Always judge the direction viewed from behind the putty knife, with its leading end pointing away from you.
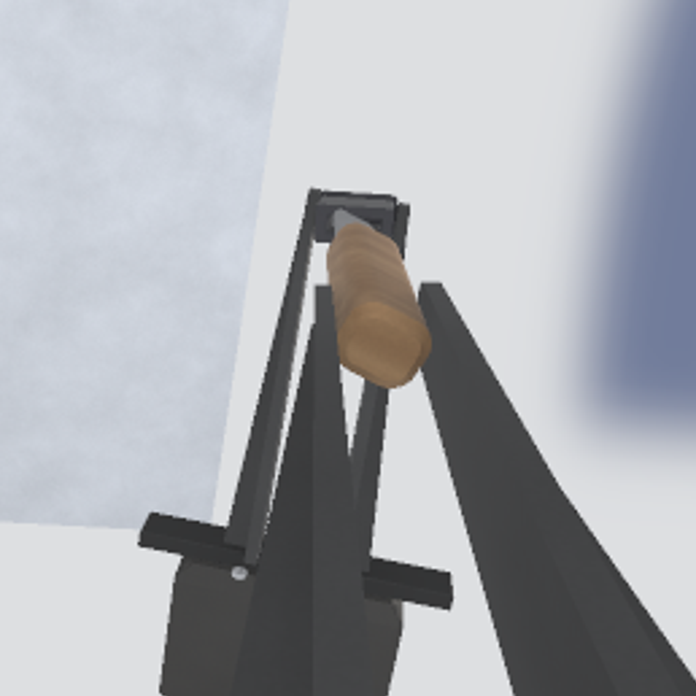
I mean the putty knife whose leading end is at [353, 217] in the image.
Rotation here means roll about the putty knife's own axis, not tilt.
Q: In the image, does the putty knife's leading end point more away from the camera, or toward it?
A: away
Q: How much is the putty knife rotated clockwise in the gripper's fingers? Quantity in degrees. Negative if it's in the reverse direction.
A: 29.8
